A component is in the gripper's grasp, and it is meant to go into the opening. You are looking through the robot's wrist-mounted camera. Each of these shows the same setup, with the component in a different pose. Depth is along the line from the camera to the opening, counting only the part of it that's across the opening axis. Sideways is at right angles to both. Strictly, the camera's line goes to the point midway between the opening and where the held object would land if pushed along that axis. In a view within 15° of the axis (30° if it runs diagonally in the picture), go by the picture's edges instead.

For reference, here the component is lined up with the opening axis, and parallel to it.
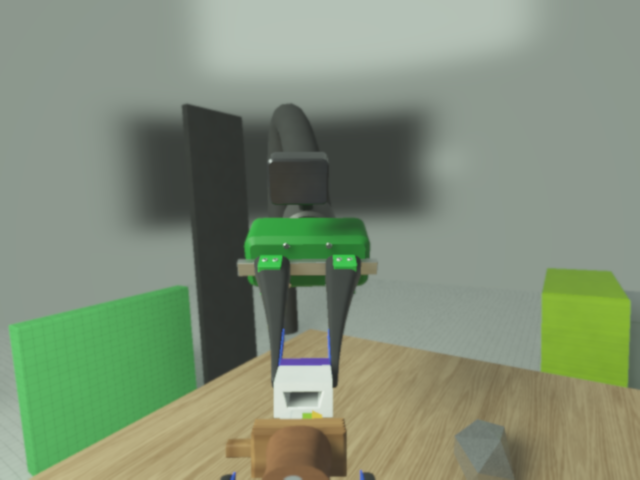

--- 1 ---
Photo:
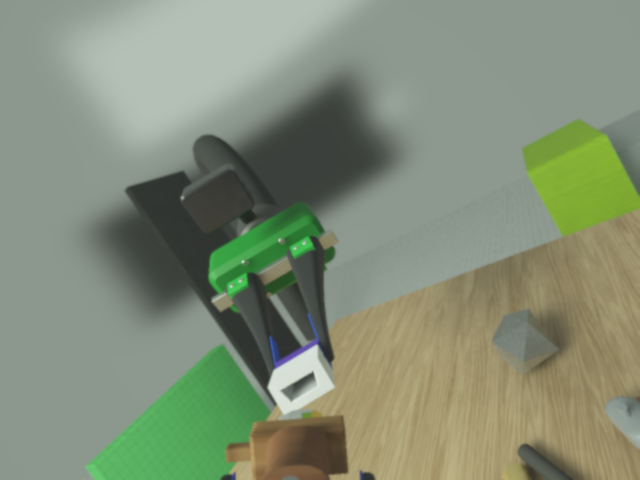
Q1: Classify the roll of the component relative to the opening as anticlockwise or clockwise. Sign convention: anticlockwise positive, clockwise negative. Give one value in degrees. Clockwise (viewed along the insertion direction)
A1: -26

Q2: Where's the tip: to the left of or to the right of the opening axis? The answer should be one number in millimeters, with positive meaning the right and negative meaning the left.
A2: 2

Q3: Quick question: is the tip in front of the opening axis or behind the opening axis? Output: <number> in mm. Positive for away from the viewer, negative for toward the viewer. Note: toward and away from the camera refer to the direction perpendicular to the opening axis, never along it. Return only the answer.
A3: 5

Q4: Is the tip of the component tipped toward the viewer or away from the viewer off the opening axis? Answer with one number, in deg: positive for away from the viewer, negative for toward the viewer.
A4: 0

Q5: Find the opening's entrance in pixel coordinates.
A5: (301, 387)

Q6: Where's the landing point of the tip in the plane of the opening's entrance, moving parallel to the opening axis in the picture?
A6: (303, 397)

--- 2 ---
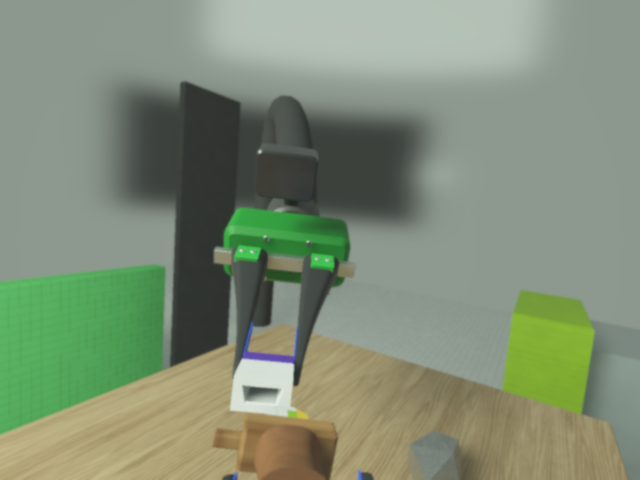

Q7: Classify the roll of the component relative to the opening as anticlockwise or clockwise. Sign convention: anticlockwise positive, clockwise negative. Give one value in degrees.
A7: -4

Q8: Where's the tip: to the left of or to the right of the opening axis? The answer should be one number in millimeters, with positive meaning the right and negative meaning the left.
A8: 11

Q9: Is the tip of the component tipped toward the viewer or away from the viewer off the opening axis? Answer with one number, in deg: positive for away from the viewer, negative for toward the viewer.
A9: -1

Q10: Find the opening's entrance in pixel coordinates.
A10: (261, 395)

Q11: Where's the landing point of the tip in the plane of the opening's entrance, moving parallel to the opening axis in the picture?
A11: (285, 396)

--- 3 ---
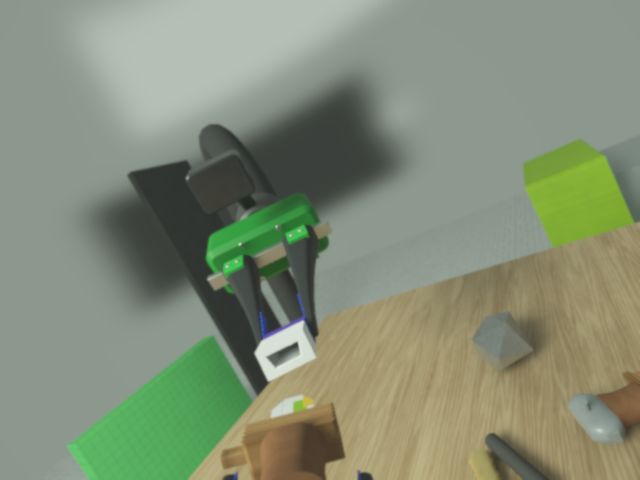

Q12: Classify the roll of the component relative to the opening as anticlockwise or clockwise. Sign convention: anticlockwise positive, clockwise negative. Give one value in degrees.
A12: -13

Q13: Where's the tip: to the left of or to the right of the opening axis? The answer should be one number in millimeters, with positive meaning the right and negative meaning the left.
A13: 8

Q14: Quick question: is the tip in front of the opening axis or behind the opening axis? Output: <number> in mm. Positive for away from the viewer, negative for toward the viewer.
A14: 8

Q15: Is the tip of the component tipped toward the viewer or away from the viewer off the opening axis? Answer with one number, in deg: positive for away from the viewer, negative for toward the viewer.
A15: -7

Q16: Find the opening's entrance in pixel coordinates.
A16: (285, 355)

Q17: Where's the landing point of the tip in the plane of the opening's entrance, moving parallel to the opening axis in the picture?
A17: (297, 374)

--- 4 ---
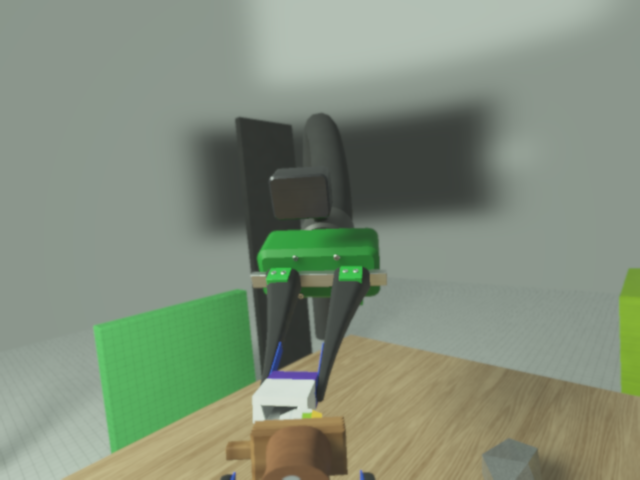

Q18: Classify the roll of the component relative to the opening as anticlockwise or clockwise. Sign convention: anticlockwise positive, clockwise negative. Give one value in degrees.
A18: 1

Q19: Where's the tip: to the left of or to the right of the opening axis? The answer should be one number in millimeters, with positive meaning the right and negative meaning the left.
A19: 9

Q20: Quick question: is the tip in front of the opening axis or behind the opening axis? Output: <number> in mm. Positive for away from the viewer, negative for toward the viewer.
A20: -15

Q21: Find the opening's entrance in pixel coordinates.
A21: (279, 413)

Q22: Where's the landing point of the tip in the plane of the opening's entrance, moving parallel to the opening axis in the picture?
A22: (309, 396)

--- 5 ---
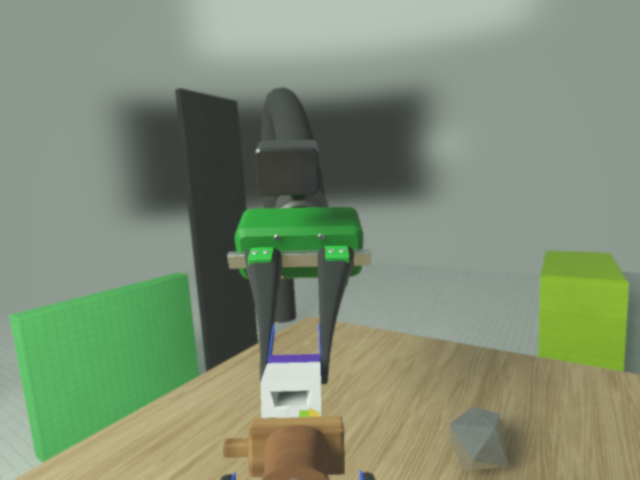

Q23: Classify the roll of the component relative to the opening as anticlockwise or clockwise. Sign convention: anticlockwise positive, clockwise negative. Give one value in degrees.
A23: -1

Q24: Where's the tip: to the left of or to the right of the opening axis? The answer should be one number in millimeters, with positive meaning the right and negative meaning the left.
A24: 4

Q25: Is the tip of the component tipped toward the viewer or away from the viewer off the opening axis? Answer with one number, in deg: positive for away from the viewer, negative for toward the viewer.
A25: 1

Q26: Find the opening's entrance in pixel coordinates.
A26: (291, 399)

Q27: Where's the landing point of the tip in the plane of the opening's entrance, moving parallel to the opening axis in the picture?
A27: (299, 399)

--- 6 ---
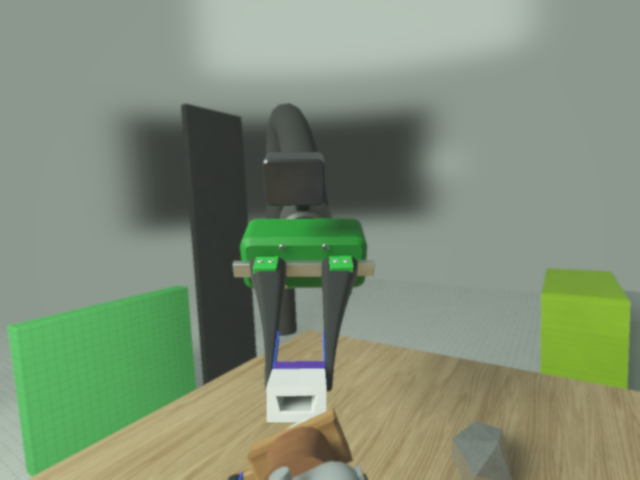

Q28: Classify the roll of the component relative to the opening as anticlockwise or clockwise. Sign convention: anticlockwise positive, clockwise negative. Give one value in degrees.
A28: 22

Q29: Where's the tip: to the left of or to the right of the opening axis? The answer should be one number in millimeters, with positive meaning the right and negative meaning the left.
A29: 3

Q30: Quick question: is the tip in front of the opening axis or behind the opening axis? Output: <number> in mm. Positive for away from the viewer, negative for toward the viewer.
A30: 4

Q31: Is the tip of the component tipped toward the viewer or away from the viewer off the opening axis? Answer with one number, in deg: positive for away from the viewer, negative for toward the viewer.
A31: 7

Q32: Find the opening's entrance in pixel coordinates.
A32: (296, 404)

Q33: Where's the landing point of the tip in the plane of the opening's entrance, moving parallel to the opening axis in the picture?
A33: (302, 413)

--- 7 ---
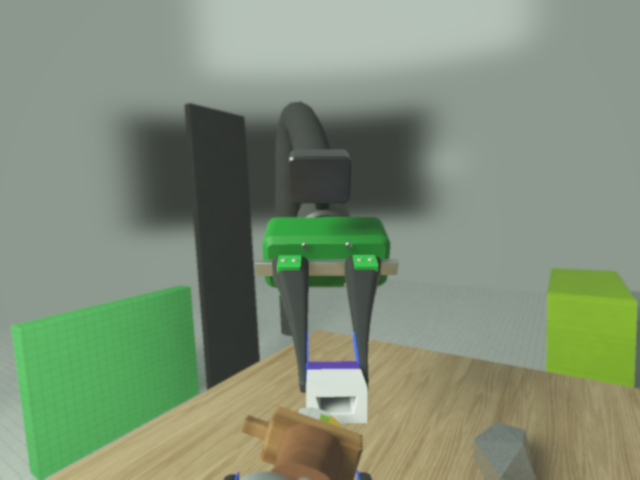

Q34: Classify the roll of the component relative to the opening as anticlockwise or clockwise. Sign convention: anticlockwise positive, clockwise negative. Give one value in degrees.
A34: -17

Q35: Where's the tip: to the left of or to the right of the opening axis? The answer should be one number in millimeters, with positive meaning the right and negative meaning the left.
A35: -8

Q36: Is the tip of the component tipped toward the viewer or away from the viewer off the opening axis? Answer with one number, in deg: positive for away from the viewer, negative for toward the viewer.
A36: 1

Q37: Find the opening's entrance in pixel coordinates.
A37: (336, 405)

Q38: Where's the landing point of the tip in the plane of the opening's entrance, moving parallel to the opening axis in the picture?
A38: (319, 406)
